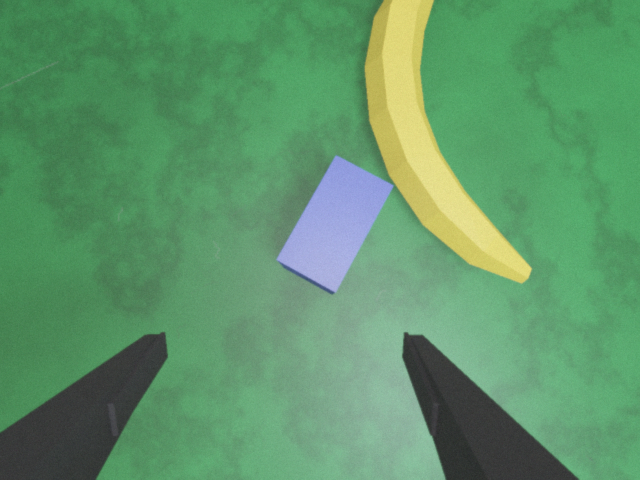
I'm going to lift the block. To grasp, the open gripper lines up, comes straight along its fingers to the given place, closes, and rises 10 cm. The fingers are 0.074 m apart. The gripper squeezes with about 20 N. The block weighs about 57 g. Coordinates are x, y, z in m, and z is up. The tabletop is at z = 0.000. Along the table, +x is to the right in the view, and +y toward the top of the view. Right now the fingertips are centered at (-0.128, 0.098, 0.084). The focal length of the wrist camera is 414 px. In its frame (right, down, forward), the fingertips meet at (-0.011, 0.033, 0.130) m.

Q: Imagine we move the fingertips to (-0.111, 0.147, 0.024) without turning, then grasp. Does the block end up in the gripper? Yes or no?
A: Yes
